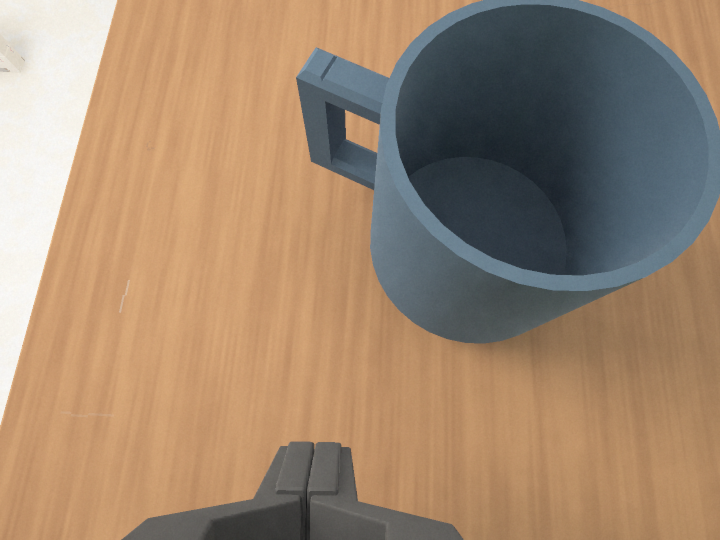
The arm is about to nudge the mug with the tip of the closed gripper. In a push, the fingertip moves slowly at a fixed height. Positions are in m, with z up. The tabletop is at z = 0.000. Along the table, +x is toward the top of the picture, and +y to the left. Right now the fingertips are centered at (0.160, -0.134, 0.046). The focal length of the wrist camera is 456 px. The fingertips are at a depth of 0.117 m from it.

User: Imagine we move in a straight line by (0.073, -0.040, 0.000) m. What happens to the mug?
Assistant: It slides along with almost no turn.
